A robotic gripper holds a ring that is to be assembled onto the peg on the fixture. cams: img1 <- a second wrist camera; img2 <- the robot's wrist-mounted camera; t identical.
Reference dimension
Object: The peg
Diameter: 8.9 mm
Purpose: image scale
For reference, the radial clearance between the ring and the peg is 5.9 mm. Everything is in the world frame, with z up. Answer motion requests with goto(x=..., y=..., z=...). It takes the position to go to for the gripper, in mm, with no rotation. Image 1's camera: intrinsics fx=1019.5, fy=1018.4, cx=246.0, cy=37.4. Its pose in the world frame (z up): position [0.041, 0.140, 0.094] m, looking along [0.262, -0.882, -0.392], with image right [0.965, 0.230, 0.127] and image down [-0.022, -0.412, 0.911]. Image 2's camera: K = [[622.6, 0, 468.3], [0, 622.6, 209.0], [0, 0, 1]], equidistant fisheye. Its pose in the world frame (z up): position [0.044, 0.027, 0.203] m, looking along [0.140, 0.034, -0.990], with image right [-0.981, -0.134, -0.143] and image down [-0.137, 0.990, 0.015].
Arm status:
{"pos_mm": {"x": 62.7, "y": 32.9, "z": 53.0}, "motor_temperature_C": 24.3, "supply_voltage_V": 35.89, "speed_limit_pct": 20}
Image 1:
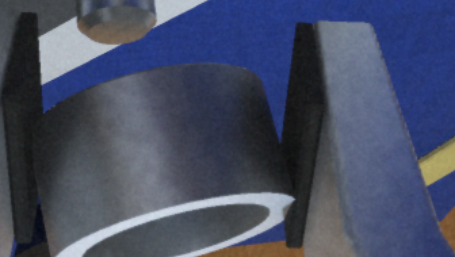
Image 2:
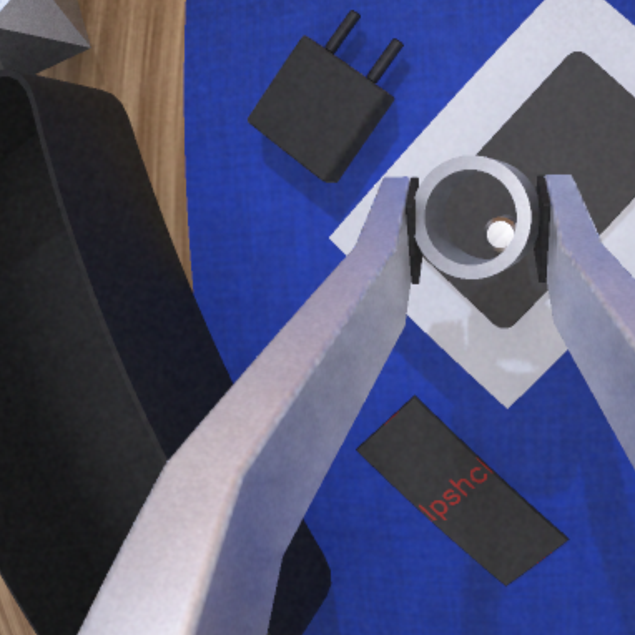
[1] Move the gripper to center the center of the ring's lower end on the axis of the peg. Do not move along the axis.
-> goto(x=59.4, y=37.5, z=53.0)
